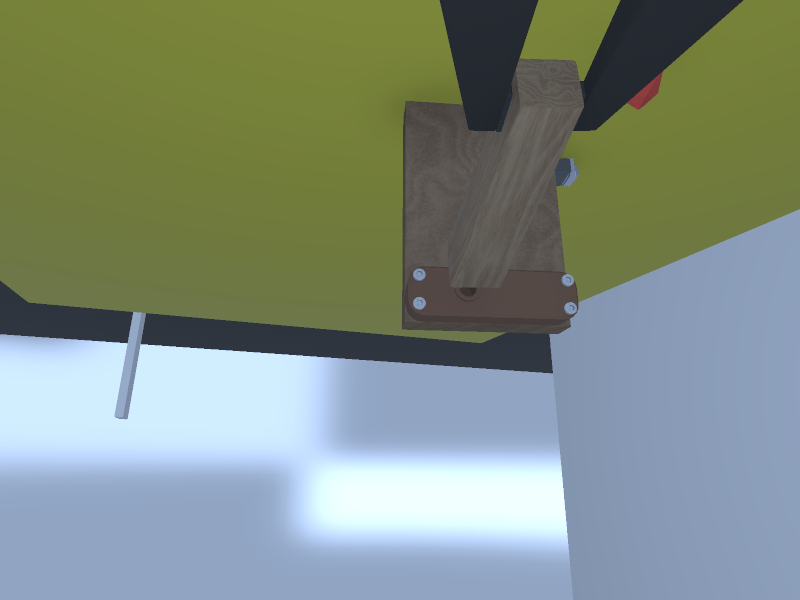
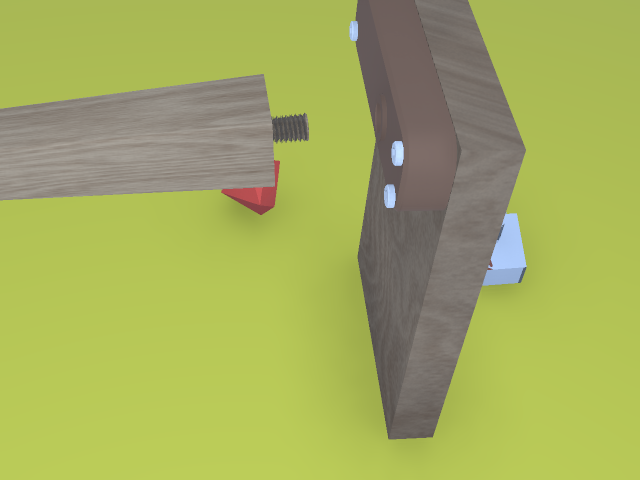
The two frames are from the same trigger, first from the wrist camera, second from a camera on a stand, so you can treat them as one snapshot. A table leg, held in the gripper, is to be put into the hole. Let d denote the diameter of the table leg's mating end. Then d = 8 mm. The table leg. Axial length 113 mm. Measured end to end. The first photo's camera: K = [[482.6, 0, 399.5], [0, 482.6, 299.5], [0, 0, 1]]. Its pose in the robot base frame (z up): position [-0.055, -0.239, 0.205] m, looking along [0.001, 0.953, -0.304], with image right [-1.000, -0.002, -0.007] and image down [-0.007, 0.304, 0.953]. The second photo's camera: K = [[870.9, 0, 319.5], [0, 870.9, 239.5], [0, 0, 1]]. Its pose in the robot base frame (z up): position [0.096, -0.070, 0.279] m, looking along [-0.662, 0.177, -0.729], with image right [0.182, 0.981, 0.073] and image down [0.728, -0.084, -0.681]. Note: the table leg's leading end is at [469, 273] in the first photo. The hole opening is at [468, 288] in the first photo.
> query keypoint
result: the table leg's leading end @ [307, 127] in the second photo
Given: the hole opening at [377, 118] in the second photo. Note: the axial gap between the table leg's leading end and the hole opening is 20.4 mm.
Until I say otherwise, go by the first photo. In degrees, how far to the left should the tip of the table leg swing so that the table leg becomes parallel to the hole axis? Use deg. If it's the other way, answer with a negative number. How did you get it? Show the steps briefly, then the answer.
Tip at [469, 273]
50 mm back along its center line: [493, 217]
If it were straight, that would be at [500, 225]
The difference has a component of 6.4 px to the left
At about 2.66 px/mm, that's 6.4 / 2.66 = 2.4 mm
Its rear end leans asin(2.4 / 50) = 3° that way, so its tip points to the right
Final answer: 3
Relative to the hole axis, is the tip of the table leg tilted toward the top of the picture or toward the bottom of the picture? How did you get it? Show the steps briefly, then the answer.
Tip at [469, 273]
50 mm back along its center line: [493, 217]
If it were straight, that would be at [500, 225]
The difference has a component of 8.4 px toward the top of the picture
At about 2.45 px/mm, that's 8.4 / 2.45 = 3.4 mm
Its rear end leans asin(3.4 / 50) = 4° that way, so its tip points toward the bottom of the picture
Final answer: down
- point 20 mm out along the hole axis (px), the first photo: [477, 274]
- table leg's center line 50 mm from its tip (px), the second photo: [124, 143]
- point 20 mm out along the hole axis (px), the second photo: [307, 118]
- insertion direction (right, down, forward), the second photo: [0.99, -0.02, 0.12]
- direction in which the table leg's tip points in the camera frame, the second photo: [0.99, -0.10, 0.10]
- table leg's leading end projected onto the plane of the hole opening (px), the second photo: [379, 126]
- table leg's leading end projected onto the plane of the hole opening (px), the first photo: [460, 288]
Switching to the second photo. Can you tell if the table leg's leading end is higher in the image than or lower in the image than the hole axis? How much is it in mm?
lower, 2.4 mm
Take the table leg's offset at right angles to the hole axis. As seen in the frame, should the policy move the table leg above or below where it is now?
Above
